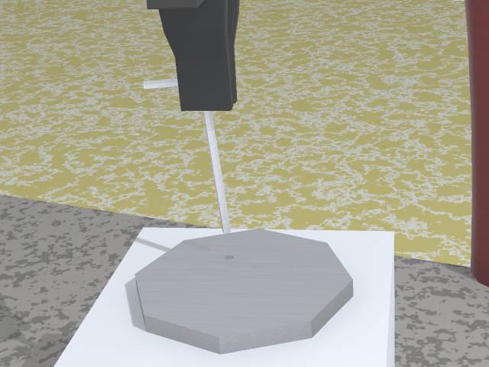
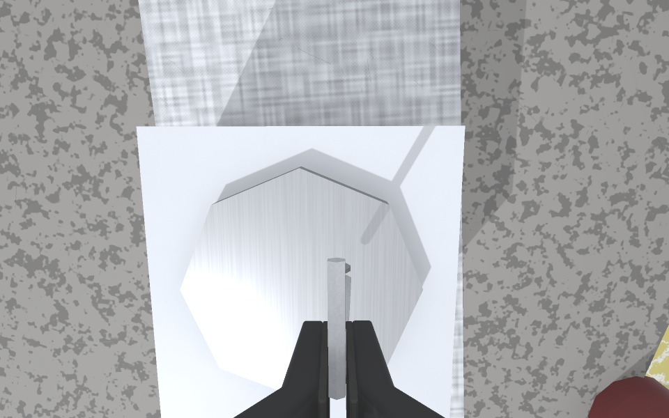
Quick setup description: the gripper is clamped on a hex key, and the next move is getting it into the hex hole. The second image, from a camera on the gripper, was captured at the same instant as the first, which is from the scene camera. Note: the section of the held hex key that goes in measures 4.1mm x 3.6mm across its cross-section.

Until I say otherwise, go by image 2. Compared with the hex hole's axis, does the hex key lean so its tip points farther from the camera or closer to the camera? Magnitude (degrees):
farther, 4°

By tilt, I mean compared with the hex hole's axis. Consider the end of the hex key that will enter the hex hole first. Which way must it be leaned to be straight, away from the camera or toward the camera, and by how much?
Toward the camera, 4°

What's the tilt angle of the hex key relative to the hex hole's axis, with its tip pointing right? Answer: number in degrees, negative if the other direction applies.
3

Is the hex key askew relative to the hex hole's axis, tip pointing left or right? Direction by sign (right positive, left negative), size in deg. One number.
3
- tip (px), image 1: (226, 232)
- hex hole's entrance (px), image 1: (228, 257)
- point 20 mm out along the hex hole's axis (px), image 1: (225, 220)
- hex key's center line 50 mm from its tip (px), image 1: (211, 136)
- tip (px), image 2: (346, 279)
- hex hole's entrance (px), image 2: (345, 268)
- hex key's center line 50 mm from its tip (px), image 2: (341, 332)
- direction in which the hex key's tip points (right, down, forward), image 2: [0.05, -0.12, 0.99]
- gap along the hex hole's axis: 14 mm
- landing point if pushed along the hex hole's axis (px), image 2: (345, 268)
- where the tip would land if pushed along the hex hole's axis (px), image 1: (229, 257)

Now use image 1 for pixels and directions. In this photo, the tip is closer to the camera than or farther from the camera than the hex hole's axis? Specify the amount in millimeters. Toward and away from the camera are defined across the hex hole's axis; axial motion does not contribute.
0 mm
